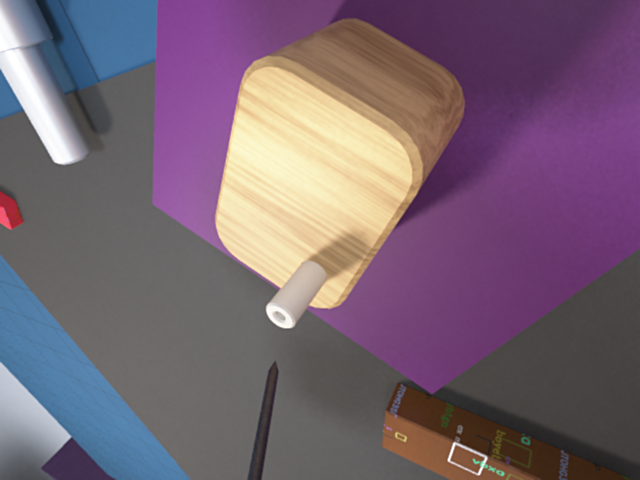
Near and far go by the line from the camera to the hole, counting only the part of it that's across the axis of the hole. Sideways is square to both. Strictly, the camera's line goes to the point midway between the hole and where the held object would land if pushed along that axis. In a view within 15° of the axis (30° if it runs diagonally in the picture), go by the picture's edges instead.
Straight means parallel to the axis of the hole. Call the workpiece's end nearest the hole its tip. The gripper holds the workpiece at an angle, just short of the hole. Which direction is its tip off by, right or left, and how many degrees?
Left, 16 degrees
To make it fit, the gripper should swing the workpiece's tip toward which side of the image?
Right
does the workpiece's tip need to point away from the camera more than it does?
no
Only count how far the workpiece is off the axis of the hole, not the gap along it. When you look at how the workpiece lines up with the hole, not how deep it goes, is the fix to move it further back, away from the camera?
No
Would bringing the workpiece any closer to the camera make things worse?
No
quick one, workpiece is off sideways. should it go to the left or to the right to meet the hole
to the left
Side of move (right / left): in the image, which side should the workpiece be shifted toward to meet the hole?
Left
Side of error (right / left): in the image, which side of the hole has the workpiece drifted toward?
Right
